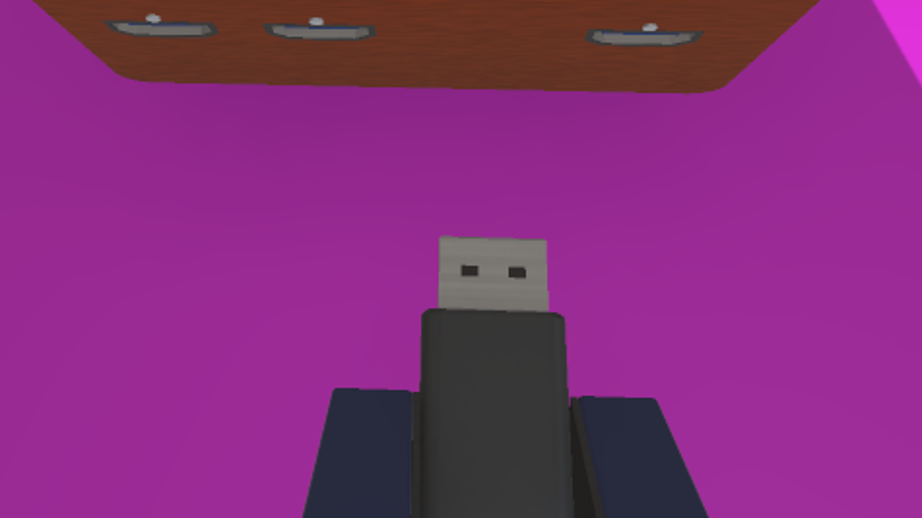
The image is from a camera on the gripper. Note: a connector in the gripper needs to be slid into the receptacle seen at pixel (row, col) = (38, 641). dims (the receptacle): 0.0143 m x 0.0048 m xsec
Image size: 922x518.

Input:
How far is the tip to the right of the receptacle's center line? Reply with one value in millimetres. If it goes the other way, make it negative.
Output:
-22.1

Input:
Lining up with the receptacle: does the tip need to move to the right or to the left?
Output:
right

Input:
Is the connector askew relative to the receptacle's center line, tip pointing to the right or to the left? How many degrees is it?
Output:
0°

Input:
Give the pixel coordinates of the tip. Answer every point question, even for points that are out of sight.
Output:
[491, 239]

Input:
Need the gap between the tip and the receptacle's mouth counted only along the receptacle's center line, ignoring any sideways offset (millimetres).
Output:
28.9

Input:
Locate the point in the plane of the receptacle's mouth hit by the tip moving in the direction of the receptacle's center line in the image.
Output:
[488, 35]

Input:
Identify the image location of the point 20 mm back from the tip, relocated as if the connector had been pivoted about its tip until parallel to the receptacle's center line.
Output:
[492, 407]
